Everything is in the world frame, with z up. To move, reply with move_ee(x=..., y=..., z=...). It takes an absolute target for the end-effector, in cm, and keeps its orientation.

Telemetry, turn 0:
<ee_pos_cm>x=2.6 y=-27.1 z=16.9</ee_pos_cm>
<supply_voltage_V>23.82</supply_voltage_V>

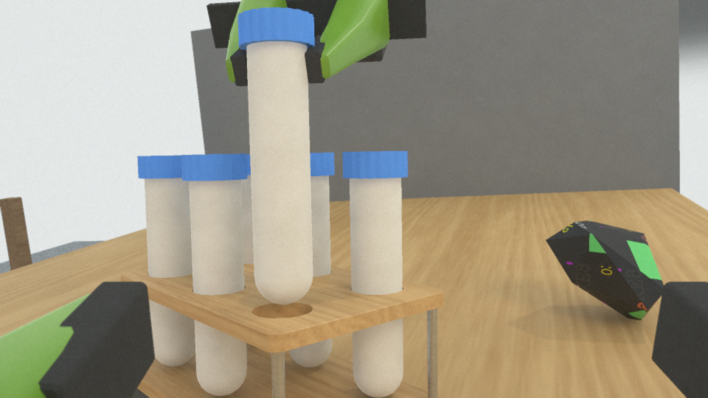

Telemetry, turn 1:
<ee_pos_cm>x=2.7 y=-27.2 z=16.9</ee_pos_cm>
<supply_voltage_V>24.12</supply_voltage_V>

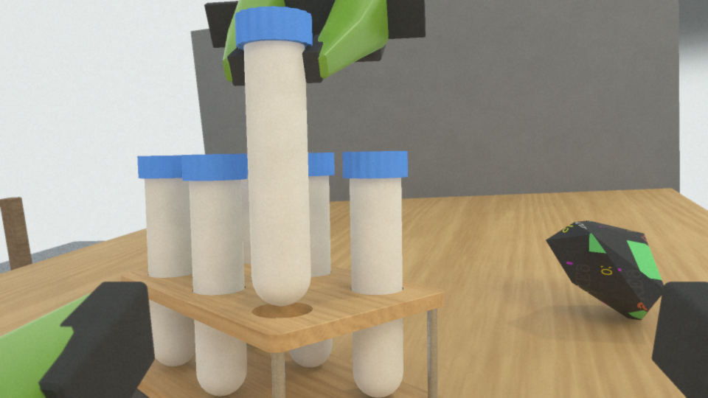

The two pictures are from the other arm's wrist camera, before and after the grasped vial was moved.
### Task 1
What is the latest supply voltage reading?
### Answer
24.12 V
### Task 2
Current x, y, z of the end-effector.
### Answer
x=2.7 y=-27.2 z=16.9
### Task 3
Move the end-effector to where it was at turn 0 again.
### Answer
move_ee(x=2.6, y=-27.1, z=16.9)
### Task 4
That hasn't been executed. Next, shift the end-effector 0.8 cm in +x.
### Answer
move_ee(x=3.5, y=-27.2, z=16.9)
